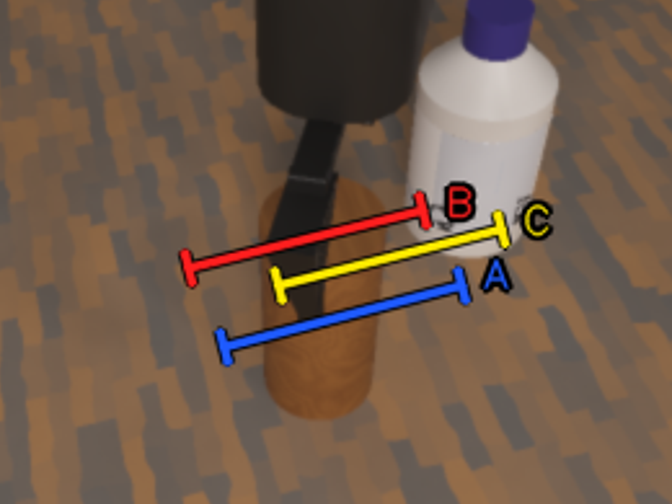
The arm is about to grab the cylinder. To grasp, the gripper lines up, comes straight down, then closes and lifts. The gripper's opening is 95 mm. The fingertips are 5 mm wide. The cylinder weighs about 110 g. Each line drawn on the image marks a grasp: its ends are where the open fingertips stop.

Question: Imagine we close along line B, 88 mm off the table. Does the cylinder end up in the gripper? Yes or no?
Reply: Yes
